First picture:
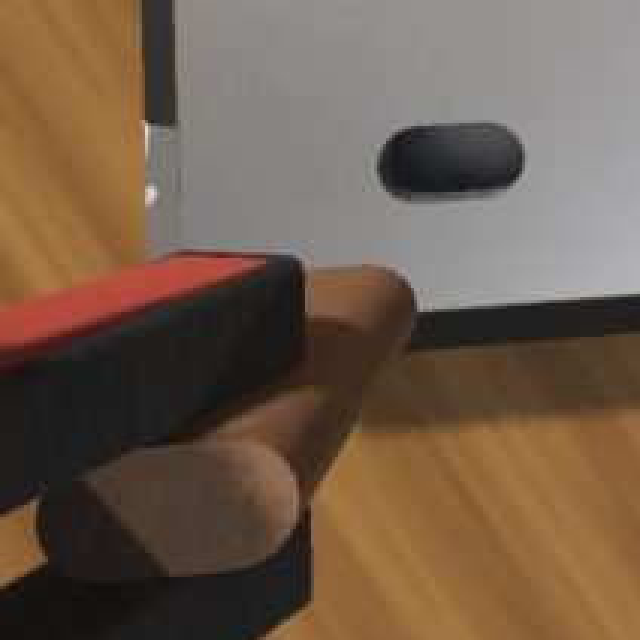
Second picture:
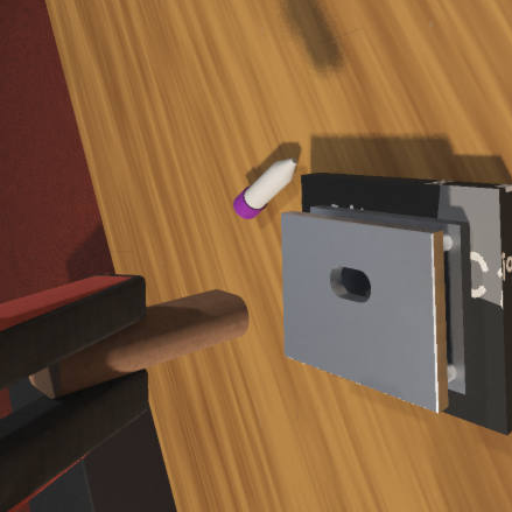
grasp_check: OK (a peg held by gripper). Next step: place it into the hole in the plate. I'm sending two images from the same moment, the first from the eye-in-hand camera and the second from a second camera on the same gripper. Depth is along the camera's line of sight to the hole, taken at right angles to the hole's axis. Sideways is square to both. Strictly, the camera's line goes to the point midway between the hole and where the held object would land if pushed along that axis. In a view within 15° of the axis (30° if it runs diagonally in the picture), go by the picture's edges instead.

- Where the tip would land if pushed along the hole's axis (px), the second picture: (357, 269)
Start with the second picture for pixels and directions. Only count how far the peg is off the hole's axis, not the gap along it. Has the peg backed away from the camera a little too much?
No
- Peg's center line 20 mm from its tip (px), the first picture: (258, 398)
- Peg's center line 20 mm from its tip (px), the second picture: (147, 335)
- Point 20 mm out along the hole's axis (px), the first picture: (416, 201)
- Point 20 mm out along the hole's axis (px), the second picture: (299, 301)
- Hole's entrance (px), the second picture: (349, 284)
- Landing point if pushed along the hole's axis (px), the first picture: (424, 203)
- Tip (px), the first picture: (322, 317)
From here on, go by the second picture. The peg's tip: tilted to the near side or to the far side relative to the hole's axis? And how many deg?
0 degrees
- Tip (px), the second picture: (227, 312)
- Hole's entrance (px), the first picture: (451, 162)
